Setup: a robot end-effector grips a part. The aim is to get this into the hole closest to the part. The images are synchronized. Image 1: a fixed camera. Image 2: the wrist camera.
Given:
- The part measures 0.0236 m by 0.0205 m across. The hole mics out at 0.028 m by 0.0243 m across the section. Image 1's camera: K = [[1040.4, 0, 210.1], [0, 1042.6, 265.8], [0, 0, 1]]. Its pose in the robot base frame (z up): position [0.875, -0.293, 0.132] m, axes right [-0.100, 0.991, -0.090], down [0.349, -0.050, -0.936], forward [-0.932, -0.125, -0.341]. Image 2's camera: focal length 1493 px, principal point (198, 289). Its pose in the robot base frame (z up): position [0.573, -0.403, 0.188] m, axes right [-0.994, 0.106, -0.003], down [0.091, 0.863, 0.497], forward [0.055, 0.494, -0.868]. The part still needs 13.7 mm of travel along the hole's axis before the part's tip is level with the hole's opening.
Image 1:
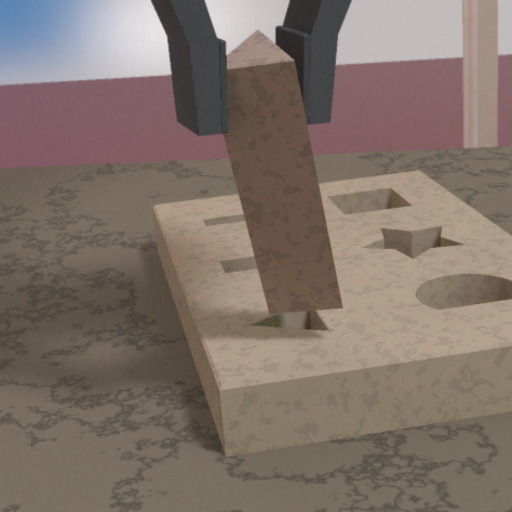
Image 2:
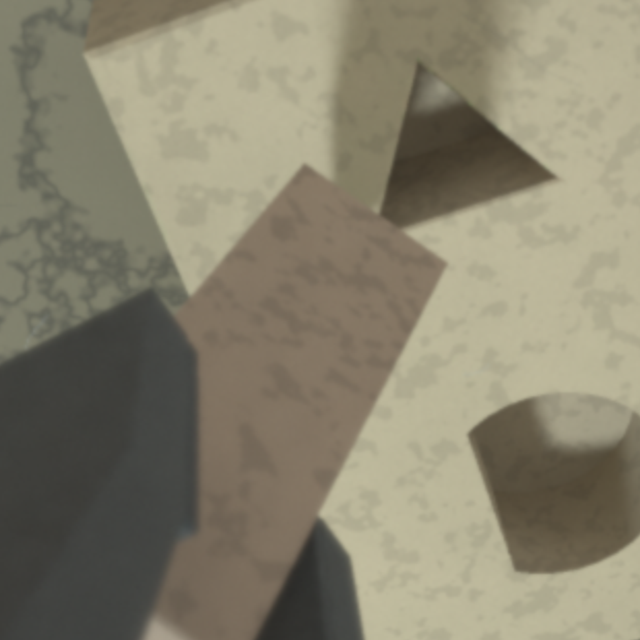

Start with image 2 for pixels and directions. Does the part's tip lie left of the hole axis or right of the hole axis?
left
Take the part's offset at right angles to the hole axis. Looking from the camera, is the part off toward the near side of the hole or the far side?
Far side
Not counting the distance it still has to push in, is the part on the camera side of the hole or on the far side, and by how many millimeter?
On the far side, 2.0 mm.
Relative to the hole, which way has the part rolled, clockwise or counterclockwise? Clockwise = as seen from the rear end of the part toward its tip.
counterclockwise
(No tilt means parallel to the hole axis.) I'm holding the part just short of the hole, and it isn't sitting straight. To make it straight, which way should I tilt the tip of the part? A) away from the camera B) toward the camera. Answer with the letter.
B
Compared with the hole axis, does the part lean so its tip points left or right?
right
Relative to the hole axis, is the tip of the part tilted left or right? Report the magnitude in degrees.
right, 18 deg
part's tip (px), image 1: (307, 297)
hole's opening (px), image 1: (295, 318)
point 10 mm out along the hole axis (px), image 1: (293, 290)
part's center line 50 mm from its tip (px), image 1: (279, 170)
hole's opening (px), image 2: (450, 162)
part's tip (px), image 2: (350, 248)
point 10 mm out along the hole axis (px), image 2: (460, 193)
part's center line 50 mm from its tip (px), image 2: (233, 422)
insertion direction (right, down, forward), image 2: [0.00, -0.50, 0.87]
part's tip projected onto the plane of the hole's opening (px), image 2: (342, 203)
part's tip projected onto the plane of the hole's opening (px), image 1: (309, 336)
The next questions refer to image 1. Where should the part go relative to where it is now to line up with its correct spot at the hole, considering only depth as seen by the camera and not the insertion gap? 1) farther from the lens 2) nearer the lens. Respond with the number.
1
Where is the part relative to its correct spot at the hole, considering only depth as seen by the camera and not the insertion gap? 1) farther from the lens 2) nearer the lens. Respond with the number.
2
